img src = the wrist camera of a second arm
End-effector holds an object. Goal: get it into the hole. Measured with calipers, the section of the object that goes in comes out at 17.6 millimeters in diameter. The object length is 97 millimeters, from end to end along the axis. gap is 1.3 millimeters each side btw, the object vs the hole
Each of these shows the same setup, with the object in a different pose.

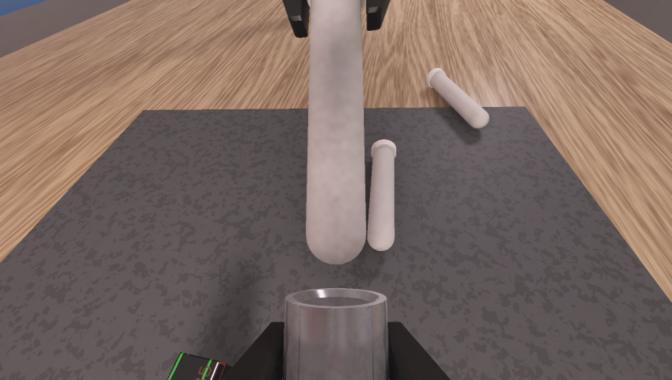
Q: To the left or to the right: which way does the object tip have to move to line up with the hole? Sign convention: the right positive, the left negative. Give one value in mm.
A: 0.0

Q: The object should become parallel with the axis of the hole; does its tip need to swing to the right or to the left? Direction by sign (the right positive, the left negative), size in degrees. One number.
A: 0

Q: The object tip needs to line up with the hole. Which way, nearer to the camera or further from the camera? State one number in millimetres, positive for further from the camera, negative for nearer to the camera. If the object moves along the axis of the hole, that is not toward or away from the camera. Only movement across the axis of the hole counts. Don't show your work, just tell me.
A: 0.0

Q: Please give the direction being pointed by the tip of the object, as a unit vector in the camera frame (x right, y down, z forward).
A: [0.00, 0.98, -0.19]

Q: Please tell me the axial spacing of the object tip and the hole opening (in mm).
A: 8.8 mm

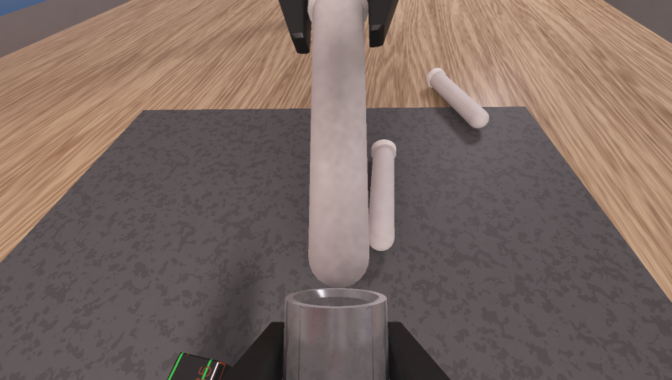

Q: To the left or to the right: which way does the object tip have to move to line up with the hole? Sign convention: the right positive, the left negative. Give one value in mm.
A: -0.8

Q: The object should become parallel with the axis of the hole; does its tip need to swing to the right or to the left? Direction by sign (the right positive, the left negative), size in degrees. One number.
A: 0

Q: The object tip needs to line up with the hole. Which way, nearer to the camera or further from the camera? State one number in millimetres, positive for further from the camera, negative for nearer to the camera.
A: -0.2

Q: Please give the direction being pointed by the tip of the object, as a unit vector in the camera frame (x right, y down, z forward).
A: [0.00, 0.98, -0.19]

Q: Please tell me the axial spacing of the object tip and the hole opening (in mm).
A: 2.5 mm

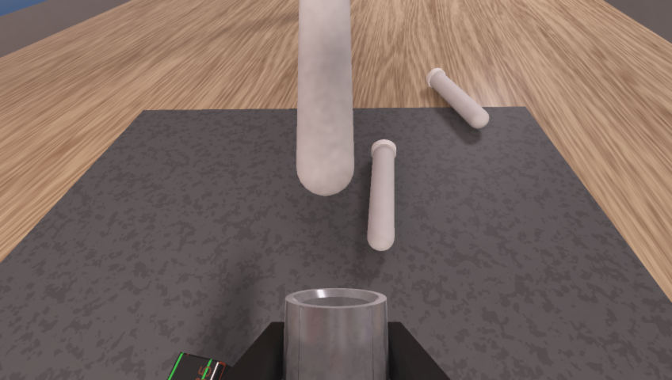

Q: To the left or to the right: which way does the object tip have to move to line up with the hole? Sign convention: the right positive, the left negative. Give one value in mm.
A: 3.1

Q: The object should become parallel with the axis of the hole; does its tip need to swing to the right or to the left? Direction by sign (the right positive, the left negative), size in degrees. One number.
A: -1

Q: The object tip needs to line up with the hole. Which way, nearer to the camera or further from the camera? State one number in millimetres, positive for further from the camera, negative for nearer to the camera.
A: 0.5

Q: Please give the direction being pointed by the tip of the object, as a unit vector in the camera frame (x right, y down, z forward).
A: [0.01, 0.98, -0.19]

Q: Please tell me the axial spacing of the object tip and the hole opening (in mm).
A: 28.9 mm

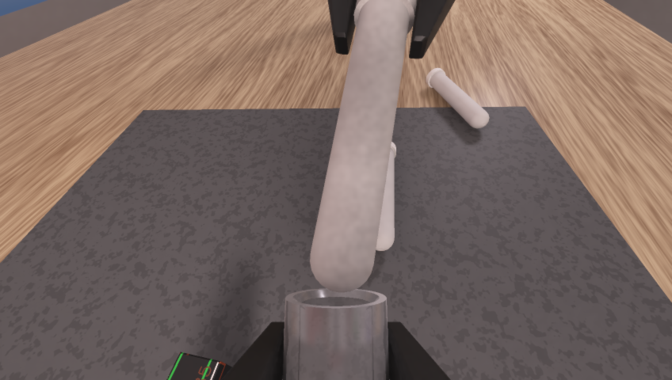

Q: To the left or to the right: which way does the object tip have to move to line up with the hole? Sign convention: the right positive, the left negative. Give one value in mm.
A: 0.0

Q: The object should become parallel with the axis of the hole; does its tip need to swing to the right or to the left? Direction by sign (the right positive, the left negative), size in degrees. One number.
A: 11

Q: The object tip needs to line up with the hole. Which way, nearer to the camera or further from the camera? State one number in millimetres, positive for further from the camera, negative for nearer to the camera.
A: 4.0

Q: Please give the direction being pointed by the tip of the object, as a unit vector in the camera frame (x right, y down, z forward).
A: [-0.18, 0.95, -0.24]

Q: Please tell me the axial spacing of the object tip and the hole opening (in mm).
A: 2.0 mm

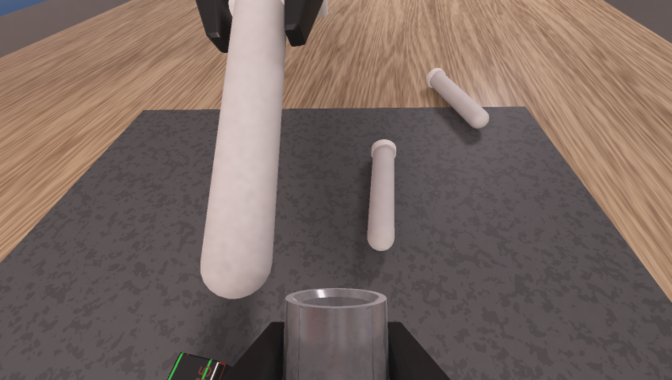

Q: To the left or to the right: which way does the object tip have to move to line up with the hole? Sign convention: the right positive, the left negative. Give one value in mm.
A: 26.7

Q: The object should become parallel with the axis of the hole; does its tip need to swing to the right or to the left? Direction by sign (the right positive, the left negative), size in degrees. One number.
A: 1

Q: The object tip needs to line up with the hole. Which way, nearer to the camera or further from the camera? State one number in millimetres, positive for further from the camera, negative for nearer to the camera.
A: 3.5

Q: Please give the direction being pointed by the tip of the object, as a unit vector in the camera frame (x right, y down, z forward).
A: [0.00, 0.96, -0.26]

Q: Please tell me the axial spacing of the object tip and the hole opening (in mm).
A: 1.1 mm

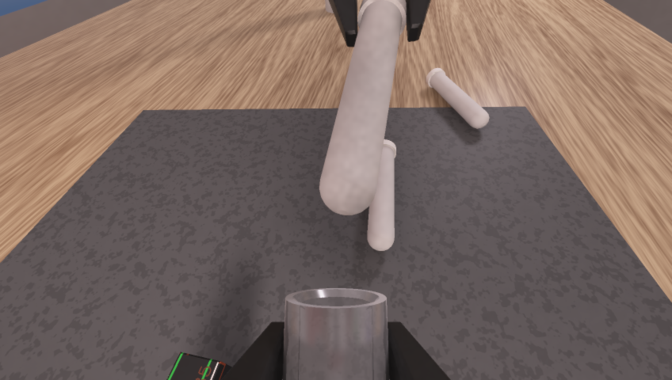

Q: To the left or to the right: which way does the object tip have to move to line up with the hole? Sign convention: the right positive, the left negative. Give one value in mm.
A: -1.9

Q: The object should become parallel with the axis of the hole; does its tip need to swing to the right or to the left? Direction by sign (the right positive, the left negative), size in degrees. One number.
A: 11

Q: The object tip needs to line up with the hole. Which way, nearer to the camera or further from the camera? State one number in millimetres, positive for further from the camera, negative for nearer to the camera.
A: 0.4

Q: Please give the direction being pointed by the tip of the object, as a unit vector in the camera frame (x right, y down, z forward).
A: [-0.20, 0.88, -0.42]

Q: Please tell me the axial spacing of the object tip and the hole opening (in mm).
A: 23.6 mm

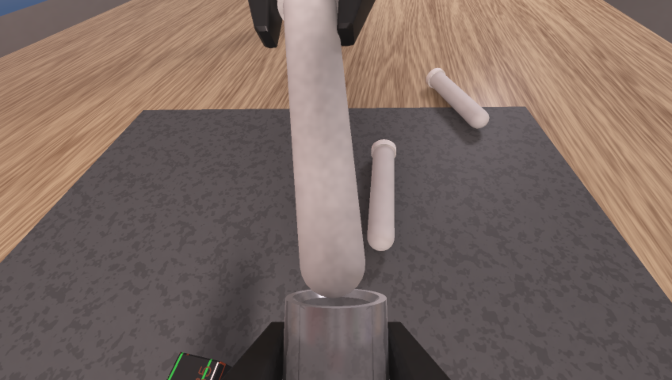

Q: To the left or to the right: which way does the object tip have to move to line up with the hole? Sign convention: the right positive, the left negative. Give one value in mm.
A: 0.1

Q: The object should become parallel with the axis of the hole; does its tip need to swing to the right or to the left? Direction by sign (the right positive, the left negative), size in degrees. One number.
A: -5

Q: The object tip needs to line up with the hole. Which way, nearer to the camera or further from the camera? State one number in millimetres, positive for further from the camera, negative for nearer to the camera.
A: 5.0

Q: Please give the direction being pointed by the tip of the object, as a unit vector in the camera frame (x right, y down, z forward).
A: [0.09, 0.97, -0.20]

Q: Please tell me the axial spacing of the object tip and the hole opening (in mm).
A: 0.9 mm

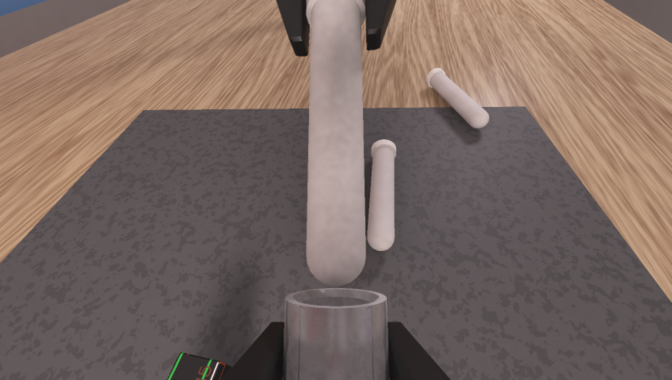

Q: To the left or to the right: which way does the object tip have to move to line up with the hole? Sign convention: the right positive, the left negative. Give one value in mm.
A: 0.0

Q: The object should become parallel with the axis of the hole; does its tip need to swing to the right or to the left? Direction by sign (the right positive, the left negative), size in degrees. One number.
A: 0

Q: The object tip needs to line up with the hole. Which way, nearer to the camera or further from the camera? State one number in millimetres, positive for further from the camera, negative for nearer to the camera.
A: -2.0

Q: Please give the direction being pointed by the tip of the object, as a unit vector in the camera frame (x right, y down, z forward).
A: [0.00, 0.98, -0.19]

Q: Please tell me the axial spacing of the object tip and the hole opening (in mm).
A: 2.7 mm
